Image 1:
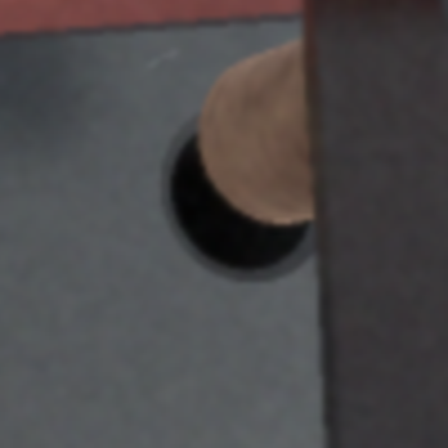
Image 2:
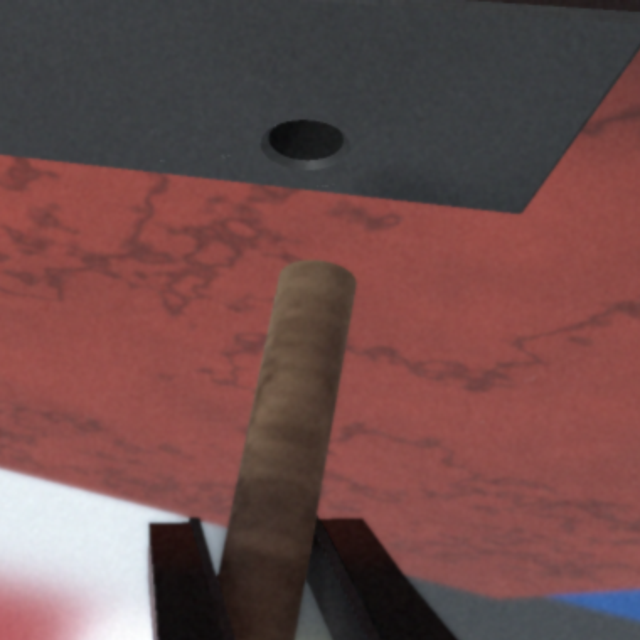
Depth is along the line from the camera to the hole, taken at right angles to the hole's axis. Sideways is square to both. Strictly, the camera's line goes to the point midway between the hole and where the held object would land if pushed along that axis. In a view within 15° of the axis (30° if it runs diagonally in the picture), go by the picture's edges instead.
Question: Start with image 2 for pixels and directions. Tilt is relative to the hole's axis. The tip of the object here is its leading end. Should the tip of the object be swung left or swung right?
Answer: It should be swung left.
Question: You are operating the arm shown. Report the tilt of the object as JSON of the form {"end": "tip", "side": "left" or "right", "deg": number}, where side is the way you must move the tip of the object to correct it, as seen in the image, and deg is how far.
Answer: {"end": "tip", "side": "left", "deg": 2}
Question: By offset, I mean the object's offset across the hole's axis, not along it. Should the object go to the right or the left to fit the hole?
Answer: It should go to the left.
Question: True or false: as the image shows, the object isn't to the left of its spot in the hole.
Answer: True
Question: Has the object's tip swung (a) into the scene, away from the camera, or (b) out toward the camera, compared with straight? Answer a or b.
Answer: a
